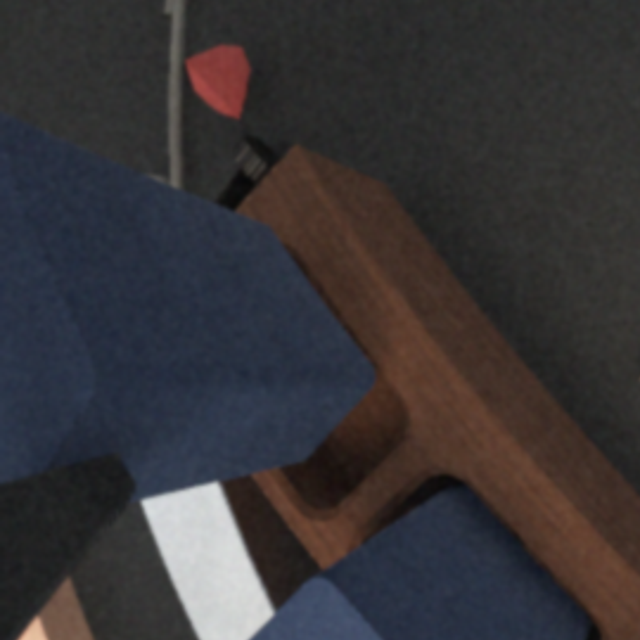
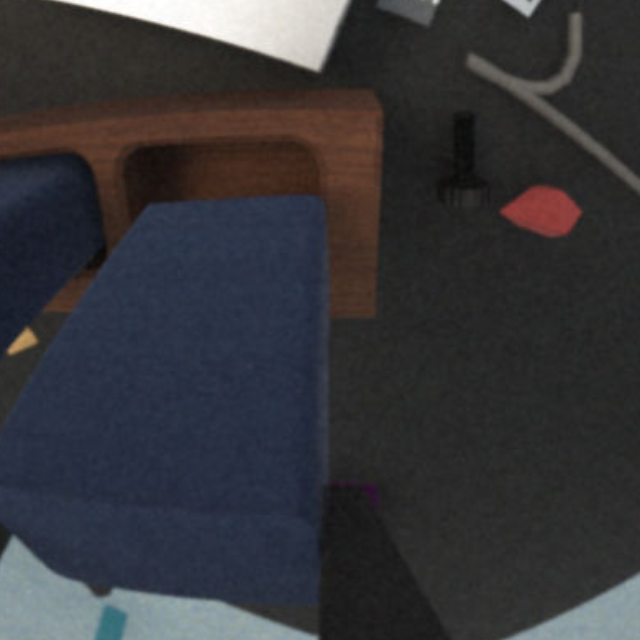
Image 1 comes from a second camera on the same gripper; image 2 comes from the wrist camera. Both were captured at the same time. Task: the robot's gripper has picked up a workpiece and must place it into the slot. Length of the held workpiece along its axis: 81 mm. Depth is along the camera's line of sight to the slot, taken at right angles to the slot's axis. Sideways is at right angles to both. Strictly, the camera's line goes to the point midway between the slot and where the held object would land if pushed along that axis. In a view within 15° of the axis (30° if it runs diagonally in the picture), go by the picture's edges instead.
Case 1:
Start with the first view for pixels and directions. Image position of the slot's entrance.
[292, 382]
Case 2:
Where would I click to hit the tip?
[275, 341]
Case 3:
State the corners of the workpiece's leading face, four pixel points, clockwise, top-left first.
[263, 216], [382, 377], [297, 469], [185, 307]
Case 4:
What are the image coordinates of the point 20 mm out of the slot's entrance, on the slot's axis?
[241, 390]
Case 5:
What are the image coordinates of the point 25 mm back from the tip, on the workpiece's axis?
[209, 334]
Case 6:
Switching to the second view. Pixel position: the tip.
[236, 250]
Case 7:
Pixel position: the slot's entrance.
[217, 212]
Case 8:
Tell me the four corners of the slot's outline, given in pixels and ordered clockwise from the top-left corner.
[116, 149], [319, 142], [320, 274], [136, 273]
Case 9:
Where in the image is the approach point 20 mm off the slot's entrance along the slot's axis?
[197, 242]
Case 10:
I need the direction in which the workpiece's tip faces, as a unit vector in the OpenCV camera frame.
[-0.04, -0.55, 0.84]
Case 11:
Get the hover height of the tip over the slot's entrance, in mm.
8.8
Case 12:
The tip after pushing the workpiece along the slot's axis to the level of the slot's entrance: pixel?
[242, 237]
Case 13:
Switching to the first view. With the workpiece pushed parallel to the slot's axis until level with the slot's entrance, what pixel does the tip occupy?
[296, 340]
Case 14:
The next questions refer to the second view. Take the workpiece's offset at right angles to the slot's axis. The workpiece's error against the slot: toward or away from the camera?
Away
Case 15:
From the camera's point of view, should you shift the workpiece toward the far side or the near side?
The near side
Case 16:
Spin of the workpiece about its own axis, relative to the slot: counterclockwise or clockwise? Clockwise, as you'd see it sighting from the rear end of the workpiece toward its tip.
counterclockwise
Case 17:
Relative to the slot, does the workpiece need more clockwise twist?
Yes.
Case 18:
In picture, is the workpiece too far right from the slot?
Yes
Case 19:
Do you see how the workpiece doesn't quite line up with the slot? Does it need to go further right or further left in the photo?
It needs to go further left.
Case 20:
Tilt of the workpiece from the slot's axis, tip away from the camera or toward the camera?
toward
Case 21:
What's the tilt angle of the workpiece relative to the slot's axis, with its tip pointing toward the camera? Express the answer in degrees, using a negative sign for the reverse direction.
4
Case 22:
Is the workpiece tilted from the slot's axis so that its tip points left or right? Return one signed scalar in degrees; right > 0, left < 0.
-3
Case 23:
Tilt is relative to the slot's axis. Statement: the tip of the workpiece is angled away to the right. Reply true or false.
false
